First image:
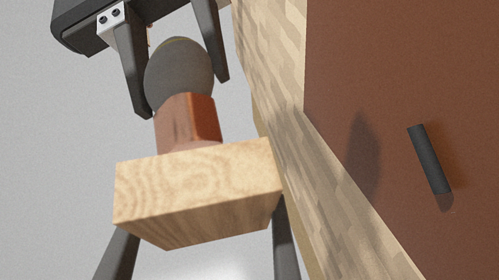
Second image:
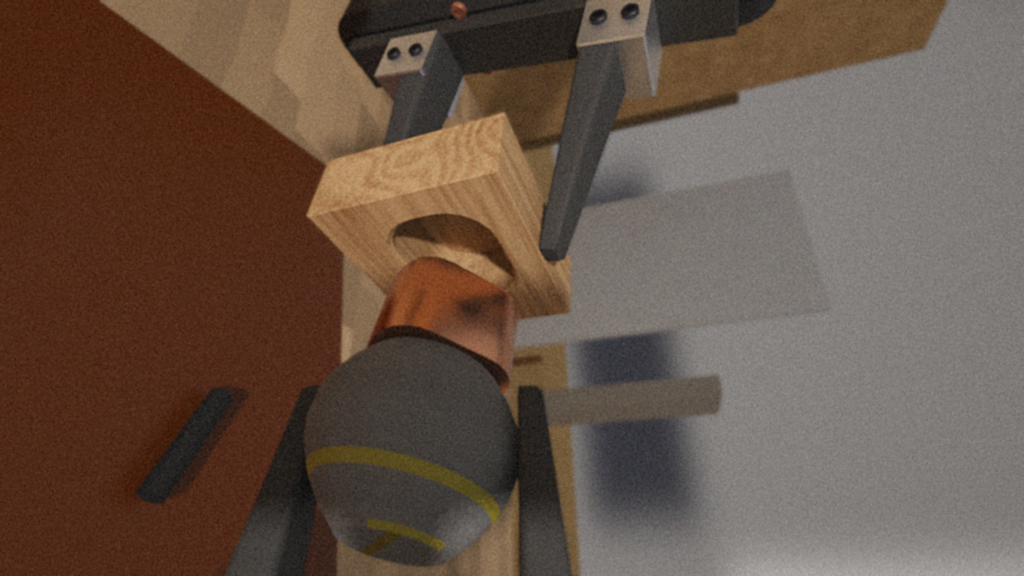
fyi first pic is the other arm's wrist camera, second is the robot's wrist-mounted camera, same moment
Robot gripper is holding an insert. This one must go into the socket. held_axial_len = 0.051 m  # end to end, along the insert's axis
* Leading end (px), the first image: [191, 153]
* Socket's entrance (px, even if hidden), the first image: [200, 180]
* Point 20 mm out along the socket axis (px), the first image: [194, 135]
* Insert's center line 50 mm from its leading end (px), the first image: [173, 50]
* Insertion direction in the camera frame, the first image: [0.21, 0.84, -0.50]
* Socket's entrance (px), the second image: [455, 263]
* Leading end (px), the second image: [455, 300]
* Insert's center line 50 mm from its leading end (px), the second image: [392, 542]
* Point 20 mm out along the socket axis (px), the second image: [442, 339]
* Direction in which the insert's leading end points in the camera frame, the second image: [0.10, -0.69, 0.72]
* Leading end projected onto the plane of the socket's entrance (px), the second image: [461, 259]
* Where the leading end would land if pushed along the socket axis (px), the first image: [193, 180]

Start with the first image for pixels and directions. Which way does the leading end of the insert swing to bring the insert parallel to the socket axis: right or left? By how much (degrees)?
Left, 3 degrees

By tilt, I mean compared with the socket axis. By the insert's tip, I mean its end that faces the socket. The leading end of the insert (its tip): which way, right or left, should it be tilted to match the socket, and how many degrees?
Left, 3°

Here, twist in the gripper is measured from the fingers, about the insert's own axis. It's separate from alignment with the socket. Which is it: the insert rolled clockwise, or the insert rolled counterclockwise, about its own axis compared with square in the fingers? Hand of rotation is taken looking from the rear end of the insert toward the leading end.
Clockwise

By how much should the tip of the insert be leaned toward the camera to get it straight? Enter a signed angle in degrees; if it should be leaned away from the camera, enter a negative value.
11°

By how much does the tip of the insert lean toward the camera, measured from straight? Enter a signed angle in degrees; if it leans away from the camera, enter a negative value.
-11°

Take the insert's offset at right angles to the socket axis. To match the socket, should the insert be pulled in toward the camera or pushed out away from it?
Pushed out

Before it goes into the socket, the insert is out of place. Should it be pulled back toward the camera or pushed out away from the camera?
Pushed out

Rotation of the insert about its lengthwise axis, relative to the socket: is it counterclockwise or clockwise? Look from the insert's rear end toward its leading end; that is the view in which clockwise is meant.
Counterclockwise

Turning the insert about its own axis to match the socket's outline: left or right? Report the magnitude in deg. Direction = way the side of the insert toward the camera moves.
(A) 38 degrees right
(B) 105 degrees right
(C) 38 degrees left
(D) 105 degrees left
C
